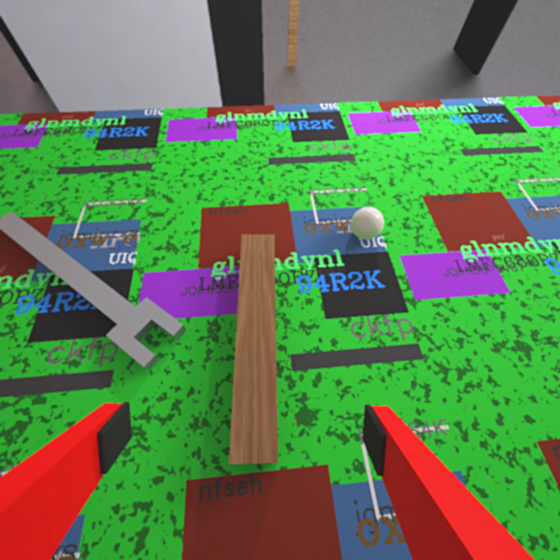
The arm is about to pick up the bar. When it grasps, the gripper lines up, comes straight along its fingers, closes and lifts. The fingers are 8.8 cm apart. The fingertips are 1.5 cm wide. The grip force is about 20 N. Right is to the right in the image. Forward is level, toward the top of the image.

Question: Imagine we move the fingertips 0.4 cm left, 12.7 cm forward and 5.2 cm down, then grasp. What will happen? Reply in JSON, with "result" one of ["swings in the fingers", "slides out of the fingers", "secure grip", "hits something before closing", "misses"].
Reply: {"result": "misses"}

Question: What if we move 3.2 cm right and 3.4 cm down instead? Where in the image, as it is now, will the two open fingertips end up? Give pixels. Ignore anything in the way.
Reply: (227, 428) and (411, 430)
